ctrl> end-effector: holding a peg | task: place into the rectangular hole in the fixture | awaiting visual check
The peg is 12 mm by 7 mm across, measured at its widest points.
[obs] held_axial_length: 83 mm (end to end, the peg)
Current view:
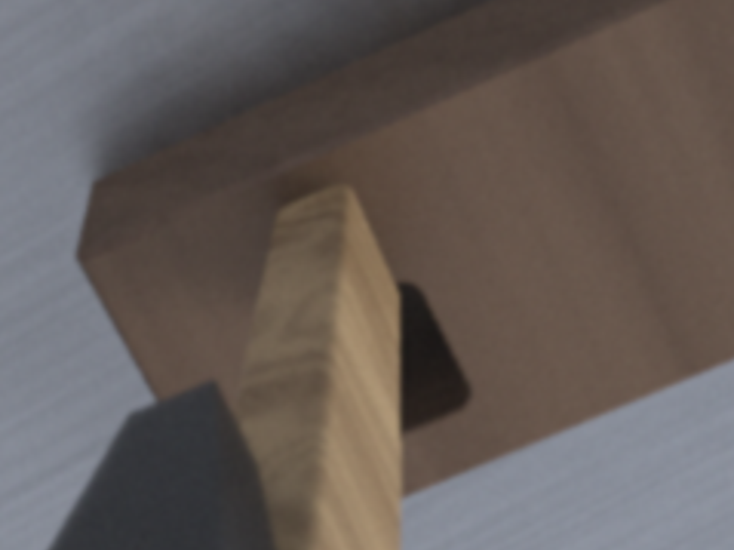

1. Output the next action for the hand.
Swing the peg's back end 2 degrees right and 8 degrees away from the camera, pivoting on its leading end. Shift the peg 4.6 mm right and 10.9 mm away from the camera. Then slide it straight in.
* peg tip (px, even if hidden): [338, 255]
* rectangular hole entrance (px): [400, 359]
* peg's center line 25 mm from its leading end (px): [329, 349]
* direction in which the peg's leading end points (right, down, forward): [0.06, -0.19, 0.98]

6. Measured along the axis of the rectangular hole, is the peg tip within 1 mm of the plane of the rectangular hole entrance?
yes
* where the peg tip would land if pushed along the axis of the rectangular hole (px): [338, 251]
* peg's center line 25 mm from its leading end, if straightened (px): [346, 393]
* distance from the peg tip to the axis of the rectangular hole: 11.8 mm
